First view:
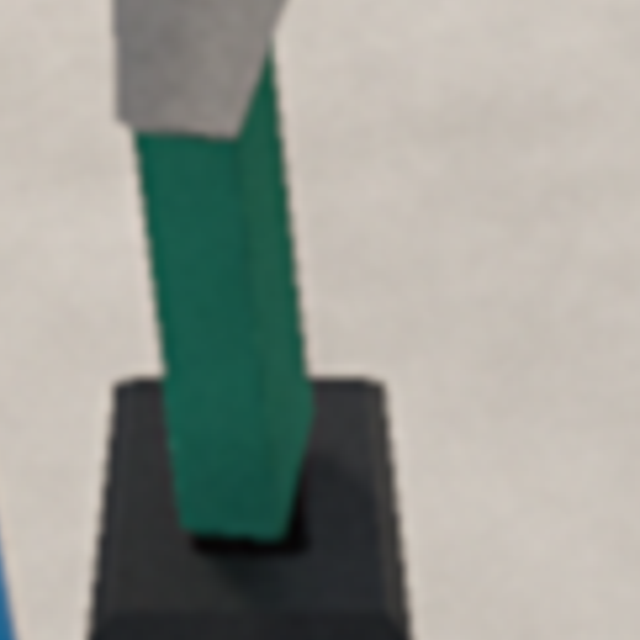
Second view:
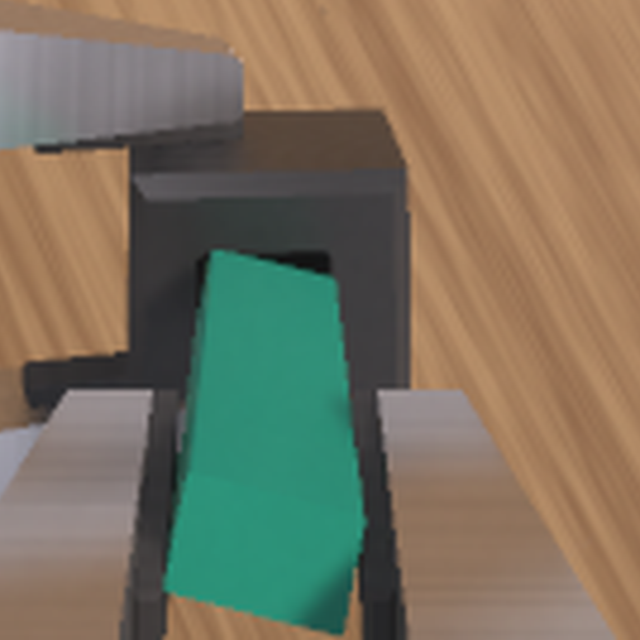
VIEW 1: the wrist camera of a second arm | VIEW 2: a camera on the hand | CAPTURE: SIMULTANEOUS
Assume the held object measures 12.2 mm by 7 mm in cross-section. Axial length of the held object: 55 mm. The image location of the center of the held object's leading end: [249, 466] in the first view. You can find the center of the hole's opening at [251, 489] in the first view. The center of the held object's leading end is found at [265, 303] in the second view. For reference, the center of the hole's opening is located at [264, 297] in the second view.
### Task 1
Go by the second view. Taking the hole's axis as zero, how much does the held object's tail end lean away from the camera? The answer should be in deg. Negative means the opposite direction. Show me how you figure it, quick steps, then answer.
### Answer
Leading end at [265, 303]
50 mm back along its center line: [264, 524]
If it were straight, that would be at [318, 606]
The difference has a component of 89.9 px nearer to the camera
At about 16.18 px/mm, that's 89.9 / 16.18 = 5.6 mm
Its tail end leans asin(5.6 / 50) = 6° that way, so its leading end points further from the camera
Final answer: -6
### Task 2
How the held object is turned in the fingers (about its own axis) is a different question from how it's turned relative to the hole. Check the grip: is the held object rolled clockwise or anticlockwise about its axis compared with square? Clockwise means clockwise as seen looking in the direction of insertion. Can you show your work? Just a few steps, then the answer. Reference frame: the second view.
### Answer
Across its leading end, its midline runs from [203, 288] to [328, 319]
Square in the fingers, that would run from [201, 303] to [329, 303]
So it's rolled about 12° clockwise
Final answer: clockwise
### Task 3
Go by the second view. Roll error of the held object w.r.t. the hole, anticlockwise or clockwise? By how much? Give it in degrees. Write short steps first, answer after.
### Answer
Across its leading end, its midline runs from [203, 288] to [328, 319]
Matched to the hole, that would run from [201, 304] to [329, 303]
So it's rolled about 13° clockwise
Final answer: 13 degrees clockwise
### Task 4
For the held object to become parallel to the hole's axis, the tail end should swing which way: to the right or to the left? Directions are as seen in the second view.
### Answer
right
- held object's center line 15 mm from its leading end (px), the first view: [227, 279]
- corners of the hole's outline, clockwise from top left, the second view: [199, 257], [330, 253], [330, 338], [198, 342]
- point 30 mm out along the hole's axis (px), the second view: [291, 451]
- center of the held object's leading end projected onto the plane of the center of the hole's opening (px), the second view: [264, 296]
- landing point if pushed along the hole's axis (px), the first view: [249, 489]
